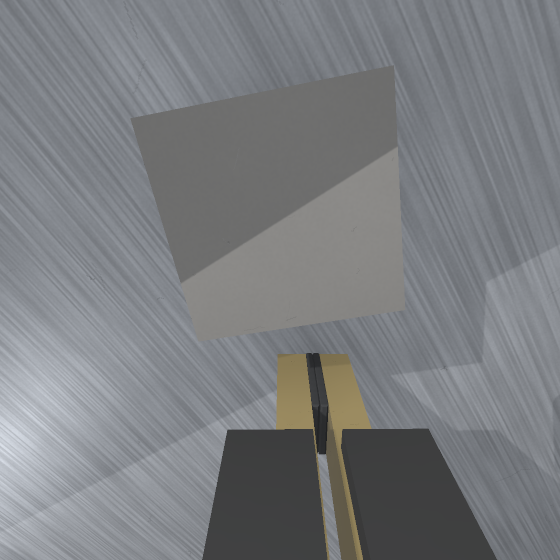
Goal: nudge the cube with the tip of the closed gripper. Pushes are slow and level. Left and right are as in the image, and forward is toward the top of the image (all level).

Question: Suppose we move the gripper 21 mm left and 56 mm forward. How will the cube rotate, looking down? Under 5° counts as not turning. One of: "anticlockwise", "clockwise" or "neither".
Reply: clockwise

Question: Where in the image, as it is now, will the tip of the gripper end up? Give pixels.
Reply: (247, 215)

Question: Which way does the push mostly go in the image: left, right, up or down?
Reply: up

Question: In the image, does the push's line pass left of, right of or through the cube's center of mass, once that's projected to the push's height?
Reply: Left of it
